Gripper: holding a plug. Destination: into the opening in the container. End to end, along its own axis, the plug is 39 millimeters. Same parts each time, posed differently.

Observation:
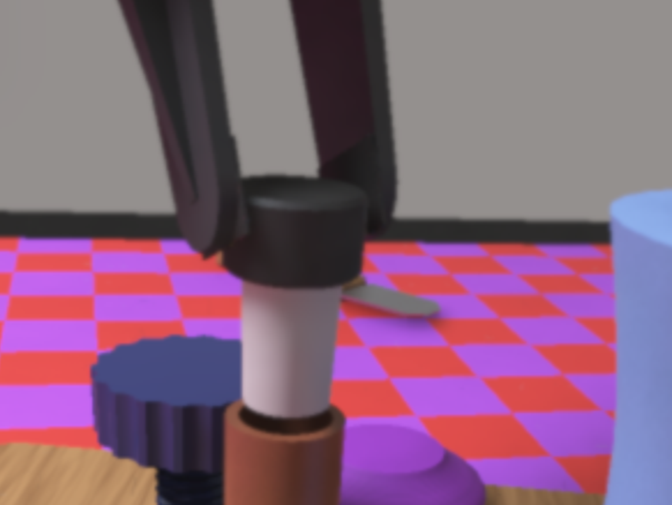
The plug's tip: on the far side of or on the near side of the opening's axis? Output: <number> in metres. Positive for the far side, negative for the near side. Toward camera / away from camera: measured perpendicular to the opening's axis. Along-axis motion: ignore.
0.0000
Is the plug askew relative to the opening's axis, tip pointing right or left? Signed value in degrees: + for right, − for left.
0.0
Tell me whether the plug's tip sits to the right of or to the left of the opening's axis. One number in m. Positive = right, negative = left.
0.0000
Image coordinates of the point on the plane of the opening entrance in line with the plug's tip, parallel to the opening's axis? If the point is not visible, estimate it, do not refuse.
x=286, y=415

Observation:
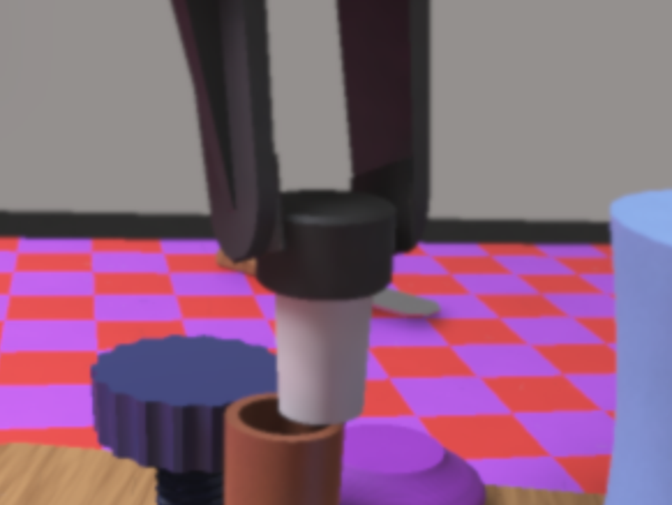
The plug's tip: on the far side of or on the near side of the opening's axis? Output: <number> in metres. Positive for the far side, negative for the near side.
0.0040
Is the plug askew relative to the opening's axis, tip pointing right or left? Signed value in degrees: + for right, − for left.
2.3
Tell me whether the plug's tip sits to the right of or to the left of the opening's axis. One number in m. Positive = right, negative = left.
0.0069
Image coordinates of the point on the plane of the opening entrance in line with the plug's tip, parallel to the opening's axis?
x=321, y=409

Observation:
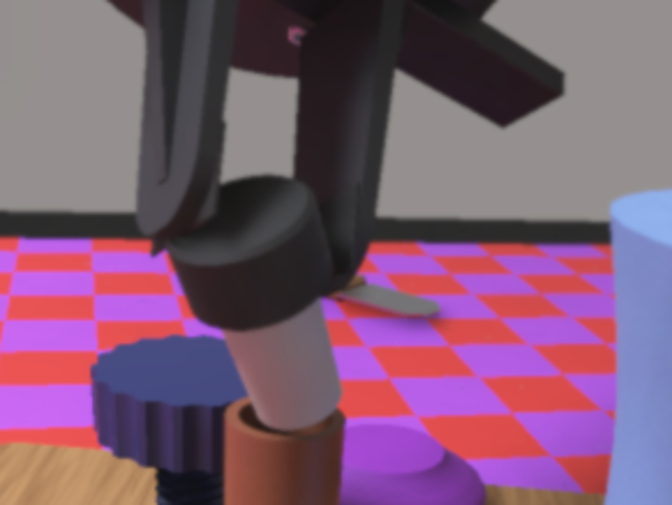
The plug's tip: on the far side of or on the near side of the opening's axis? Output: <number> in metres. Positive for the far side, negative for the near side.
-0.0040
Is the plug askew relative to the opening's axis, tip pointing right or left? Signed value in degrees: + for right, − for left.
17.0
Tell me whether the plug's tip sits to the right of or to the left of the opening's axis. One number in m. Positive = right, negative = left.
0.0024
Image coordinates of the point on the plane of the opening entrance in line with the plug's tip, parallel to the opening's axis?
x=298, y=424

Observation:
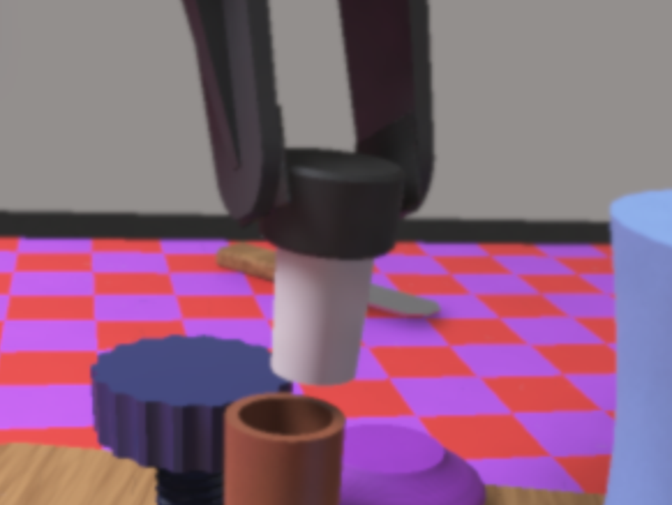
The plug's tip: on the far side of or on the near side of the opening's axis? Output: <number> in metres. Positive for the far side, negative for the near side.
0.0069
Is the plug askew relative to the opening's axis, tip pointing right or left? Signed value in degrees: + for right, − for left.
-2.5
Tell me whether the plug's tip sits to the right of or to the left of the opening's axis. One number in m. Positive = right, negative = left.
0.0050
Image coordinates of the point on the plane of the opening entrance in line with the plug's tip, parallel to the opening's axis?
x=312, y=403
